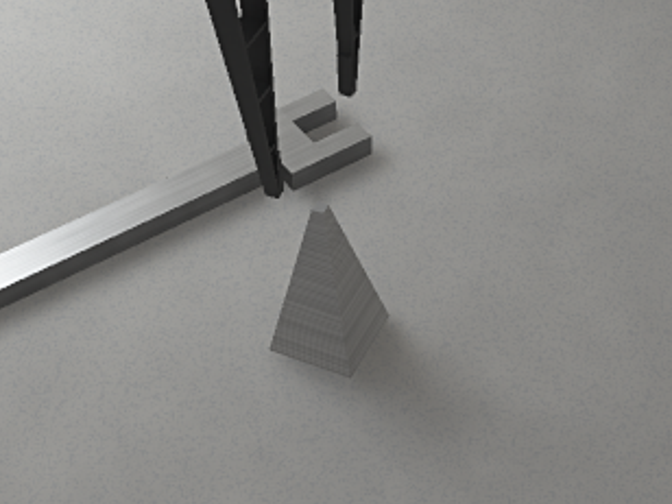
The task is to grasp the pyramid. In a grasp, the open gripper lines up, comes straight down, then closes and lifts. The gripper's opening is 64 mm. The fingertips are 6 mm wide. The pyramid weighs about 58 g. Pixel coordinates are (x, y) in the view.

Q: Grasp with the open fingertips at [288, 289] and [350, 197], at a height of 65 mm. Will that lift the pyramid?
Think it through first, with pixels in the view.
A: Way in: clear.
The fingers overlap it by 21 mm from their tips.
Width at the pads: 14 mm
Once gripped, the pads press on it about 15° from head-on.
Weight: about 58 g
Center of mass: [327, 299], 0 mm horizontally from the middle of where it's gripped
The pads can hold that.
Answer: Yes
